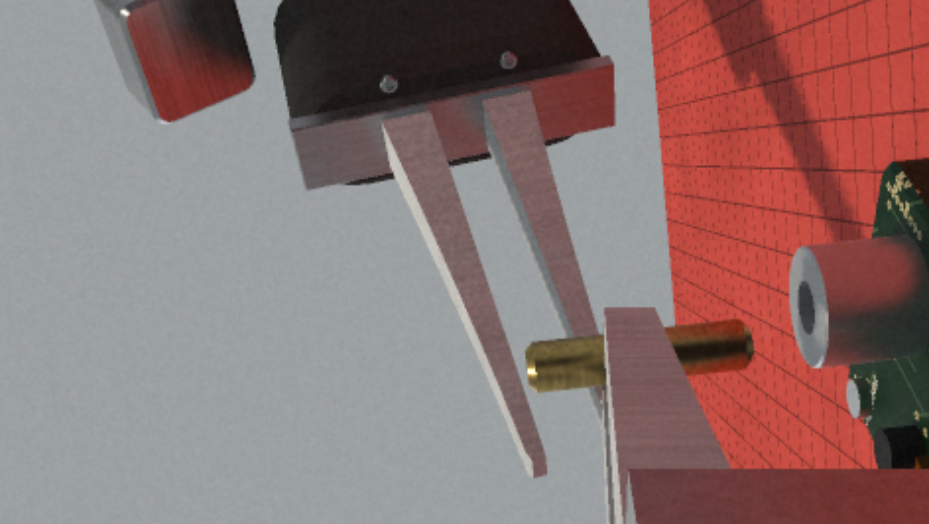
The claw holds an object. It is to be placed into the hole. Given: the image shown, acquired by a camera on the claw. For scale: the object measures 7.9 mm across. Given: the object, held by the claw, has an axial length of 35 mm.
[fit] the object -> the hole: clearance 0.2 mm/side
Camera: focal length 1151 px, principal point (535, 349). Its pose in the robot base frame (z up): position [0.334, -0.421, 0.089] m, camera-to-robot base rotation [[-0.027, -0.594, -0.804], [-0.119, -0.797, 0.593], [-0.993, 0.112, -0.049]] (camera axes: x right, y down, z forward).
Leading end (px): (749, 343)
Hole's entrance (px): (806, 307)
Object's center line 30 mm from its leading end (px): (556, 365)
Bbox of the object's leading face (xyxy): [744, 325, 753, 360]
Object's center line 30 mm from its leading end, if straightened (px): (556, 365)
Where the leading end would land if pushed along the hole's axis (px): (804, 337)
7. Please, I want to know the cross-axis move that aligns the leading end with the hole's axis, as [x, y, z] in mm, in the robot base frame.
[4.9, 1.9, 0.0]
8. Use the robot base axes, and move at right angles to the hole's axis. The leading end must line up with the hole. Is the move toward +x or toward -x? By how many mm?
+x, 4.9 mm
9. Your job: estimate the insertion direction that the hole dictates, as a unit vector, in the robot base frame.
[0.00, 0.00, -1.00]
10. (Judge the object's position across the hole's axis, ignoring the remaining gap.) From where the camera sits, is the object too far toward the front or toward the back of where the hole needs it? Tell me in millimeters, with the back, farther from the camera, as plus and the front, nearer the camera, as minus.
+2.8 mm
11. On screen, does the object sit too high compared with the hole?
No
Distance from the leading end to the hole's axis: 5.3 mm
